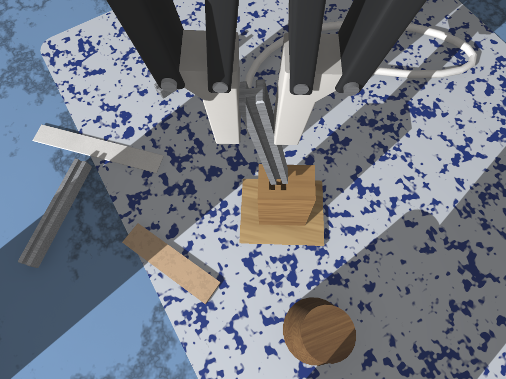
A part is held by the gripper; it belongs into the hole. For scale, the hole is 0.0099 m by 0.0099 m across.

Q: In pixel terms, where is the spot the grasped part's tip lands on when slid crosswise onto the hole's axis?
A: (278, 179)

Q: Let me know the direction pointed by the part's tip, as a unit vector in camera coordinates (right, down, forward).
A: [0.18, 0.32, 0.93]

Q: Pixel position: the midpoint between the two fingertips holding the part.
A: (257, 128)

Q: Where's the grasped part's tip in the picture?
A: (279, 176)

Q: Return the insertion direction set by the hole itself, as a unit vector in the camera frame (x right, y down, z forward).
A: [0.02, 0.35, 0.94]

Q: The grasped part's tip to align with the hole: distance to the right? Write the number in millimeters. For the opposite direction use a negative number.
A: -0.6

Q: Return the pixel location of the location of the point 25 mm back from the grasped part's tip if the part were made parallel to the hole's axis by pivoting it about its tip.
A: (281, 157)

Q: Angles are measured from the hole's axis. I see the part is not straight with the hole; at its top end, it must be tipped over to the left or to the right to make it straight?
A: It must be tipped to the right.

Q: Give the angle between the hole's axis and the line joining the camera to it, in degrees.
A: 22

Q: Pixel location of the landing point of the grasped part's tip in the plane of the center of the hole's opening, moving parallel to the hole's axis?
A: (279, 179)

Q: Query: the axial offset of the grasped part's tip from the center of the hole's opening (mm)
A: 4.6

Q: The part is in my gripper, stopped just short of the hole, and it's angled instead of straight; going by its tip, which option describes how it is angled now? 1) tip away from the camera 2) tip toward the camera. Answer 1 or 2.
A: 1

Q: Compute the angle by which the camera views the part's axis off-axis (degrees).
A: 22

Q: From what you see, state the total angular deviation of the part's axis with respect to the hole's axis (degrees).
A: 9
